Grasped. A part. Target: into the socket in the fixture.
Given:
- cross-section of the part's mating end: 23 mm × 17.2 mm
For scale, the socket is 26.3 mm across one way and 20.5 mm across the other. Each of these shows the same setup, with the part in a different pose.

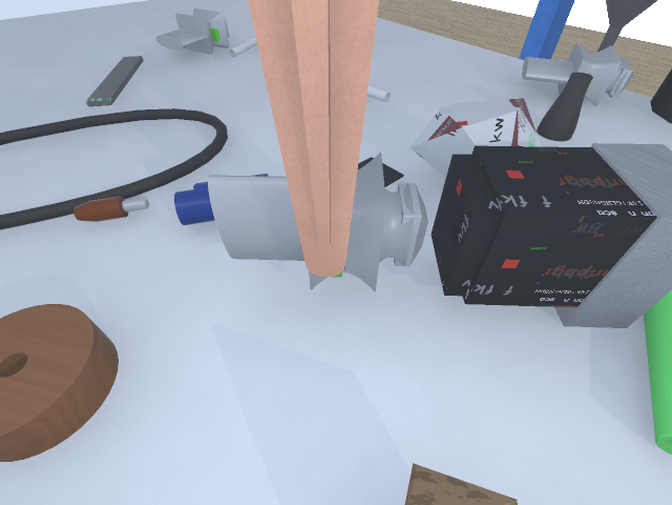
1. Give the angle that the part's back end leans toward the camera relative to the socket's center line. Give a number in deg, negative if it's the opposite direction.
0

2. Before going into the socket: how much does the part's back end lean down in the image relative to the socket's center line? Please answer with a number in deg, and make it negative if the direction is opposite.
0

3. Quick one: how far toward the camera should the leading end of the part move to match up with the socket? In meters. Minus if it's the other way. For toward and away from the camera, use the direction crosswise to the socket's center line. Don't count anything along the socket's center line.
0.000

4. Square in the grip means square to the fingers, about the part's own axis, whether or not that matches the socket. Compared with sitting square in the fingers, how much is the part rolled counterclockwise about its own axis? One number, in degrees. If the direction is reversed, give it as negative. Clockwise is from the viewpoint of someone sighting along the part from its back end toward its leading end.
0
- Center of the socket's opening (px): (448, 226)
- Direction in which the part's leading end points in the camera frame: [1.00, 0.03, -0.03]

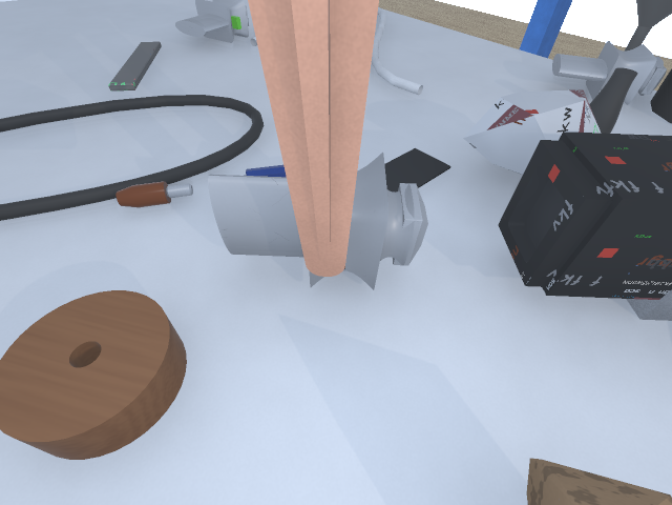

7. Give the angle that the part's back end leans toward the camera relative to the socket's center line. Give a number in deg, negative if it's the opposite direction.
0

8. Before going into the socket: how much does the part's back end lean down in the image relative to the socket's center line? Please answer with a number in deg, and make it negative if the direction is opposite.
0

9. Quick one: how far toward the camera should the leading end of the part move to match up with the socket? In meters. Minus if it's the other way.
0.005

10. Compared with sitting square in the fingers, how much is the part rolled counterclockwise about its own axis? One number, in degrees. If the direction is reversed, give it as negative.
-4
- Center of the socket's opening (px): (532, 214)
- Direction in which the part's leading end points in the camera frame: [1.00, 0.04, 0.00]

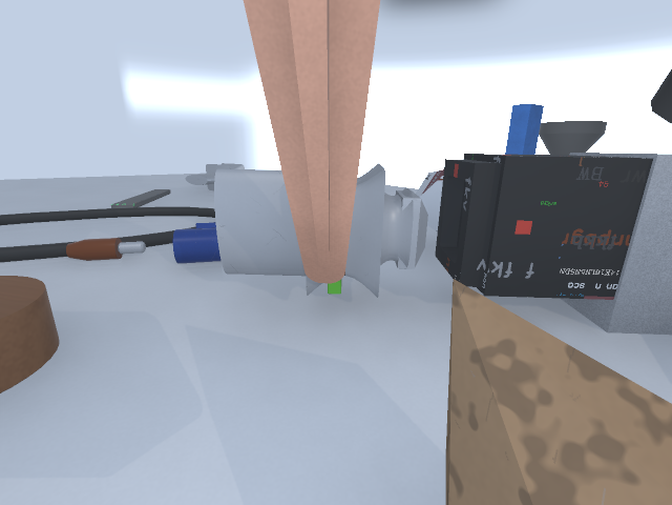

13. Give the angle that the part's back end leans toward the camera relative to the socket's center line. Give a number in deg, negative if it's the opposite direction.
0

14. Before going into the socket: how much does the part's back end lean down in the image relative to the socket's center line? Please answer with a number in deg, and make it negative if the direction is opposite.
0

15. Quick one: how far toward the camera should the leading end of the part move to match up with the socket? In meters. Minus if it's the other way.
0.001

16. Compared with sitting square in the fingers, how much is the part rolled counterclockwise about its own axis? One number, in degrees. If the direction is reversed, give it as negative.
28
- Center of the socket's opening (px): (451, 217)
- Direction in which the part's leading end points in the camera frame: [1.00, 0.03, -0.03]

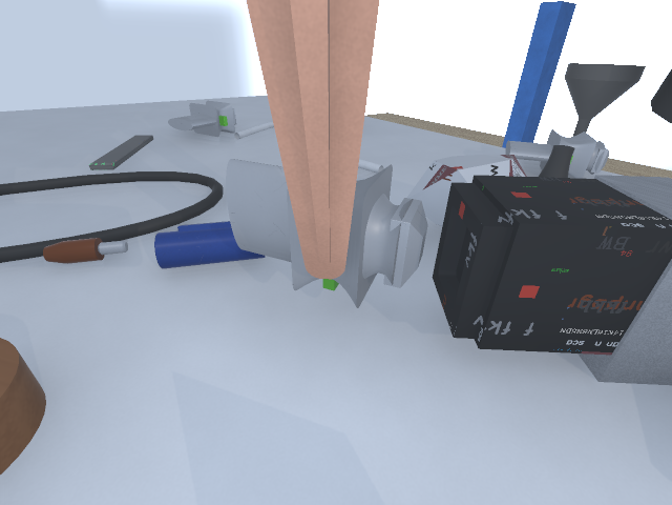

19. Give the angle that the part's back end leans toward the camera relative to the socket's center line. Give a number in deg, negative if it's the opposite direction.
-17

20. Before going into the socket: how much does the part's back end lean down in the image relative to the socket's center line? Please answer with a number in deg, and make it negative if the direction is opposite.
-10

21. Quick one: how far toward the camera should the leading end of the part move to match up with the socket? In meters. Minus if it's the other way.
0.002

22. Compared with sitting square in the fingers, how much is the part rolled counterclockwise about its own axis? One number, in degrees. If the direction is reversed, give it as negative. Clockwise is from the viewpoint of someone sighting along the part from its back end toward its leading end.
15
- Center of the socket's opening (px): (452, 257)
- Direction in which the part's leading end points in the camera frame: [0.92, 0.22, -0.31]
